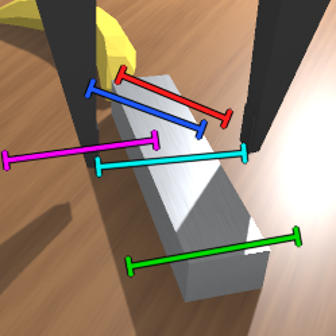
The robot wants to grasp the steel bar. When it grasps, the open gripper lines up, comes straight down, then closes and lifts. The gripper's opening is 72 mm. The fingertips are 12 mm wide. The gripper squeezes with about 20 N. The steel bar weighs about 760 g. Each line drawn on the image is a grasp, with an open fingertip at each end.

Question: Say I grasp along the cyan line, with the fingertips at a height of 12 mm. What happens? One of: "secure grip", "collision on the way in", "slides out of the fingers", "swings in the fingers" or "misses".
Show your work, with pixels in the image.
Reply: Open fingertips: (98, 166) and (244, 153)
Way in: clear.
The fingers overlap it by 9 mm from their tips.
Width at the pads: 32 mm
Once gripped, the pads press on it head-on.
Weight: about 760 g
Center of mass: (175, 168), 5 mm horizontally from the middle of where it's gripped
The pads can hold that.
Answer: secure grip
